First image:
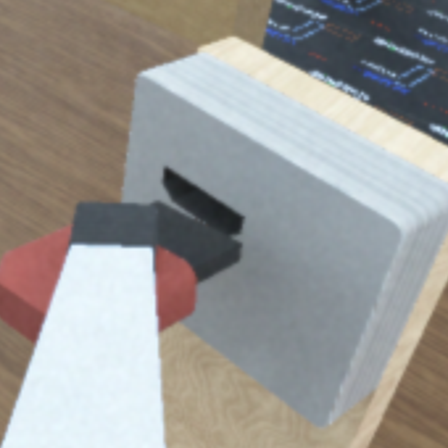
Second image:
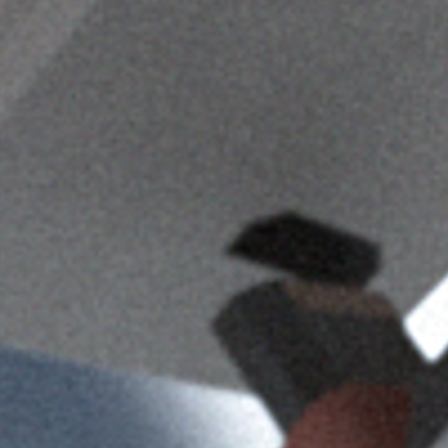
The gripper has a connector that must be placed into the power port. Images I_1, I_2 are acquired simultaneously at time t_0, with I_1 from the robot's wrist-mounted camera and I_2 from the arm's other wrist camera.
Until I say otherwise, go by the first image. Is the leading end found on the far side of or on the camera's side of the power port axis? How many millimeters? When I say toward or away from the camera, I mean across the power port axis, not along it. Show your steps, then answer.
The first image: leading end at [198, 235], power port at [200, 204]
The second image: leading end at [310, 308], power port at [314, 252]
Let g be the gap along the axis, d the offset away from the first image's camera, and s the offset downward in the first image
s ≈ 5.6 mm
In the first image it looks 3.0 mm out along the axis: 0.74 g + 0.67 d - 0.01 s = 3.0
In the second image it looks -3.5 mm across the axis (right is positive): 0.93 d + 0.36 s = -3.5
Solving: g = 9.5 mm, d = -5.9 mm
Answer: camera's side, 5.9 mm
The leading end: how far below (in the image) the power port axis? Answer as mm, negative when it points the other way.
5.6
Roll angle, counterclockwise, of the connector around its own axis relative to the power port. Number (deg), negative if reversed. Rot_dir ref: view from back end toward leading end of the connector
8
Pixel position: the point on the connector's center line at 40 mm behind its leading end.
[48, 309]
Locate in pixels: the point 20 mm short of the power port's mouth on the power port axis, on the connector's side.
[134, 235]
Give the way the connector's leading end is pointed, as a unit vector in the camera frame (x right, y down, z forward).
[0.73, -0.42, 0.54]
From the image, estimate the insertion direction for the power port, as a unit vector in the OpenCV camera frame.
[0.73, -0.42, 0.54]
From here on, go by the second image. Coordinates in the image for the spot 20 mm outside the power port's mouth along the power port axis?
[412, 393]
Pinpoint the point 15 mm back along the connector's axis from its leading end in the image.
[387, 421]
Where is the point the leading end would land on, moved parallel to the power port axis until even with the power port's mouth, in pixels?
[264, 240]
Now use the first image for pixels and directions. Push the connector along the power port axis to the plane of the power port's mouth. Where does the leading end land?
[228, 220]
